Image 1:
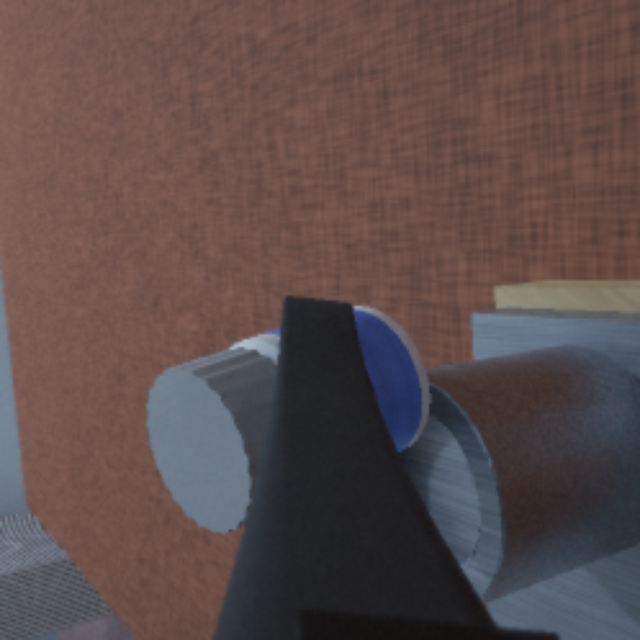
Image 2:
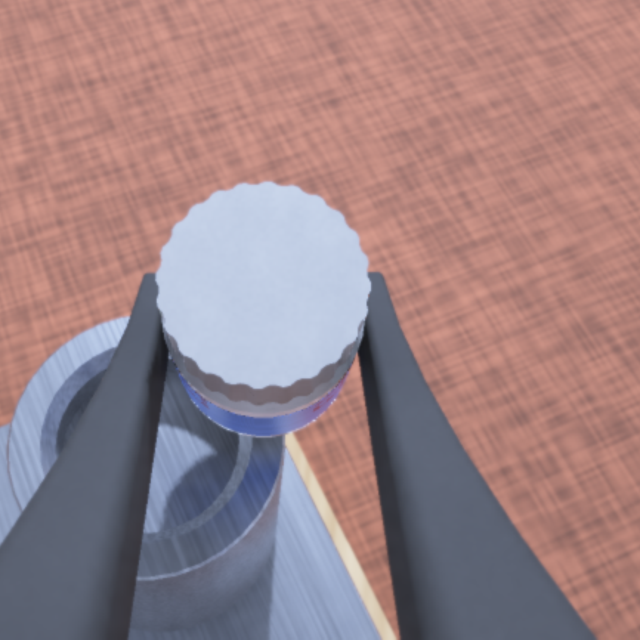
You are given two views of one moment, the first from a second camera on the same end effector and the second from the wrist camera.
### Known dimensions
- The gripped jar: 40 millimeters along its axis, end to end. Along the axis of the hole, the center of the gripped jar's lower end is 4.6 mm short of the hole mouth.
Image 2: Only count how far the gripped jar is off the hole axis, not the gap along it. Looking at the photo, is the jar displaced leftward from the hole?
No

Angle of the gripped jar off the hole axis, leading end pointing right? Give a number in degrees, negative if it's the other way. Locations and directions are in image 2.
2

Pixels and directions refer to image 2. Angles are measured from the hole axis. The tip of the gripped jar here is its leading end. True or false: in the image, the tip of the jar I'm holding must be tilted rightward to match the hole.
False

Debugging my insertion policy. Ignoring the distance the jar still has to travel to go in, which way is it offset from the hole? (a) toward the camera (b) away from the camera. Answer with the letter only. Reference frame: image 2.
b

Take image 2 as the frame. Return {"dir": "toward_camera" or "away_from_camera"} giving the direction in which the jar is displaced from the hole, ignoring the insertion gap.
{"dir": "away_from_camera"}

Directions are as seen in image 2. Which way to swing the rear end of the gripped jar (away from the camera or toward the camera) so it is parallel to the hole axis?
away
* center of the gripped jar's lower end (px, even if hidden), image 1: (377, 377)
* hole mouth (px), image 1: (417, 492)
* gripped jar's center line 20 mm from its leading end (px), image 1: (294, 411)
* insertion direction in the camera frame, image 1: [0.86, -0.12, 0.50]
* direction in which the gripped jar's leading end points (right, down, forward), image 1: [0.73, -0.24, 0.64]
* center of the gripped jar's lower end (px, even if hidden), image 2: (263, 352)
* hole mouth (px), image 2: (146, 436)
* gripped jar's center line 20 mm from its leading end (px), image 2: (263, 322)
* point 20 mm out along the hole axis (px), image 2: (134, 384)
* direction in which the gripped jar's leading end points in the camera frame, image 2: [0.00, 0.32, 0.95]
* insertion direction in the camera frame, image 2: [-0.02, 0.52, 0.85]
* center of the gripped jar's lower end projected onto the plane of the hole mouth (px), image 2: (262, 365)
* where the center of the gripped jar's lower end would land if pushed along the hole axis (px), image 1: (398, 373)

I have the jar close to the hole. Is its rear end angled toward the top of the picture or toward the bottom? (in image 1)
Bottom

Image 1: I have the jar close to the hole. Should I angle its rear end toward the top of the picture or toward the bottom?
Top

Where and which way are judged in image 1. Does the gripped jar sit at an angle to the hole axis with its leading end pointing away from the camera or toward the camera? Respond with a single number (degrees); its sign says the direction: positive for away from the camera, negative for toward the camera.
9

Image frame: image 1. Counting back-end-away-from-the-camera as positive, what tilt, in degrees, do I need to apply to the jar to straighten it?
9 degrees
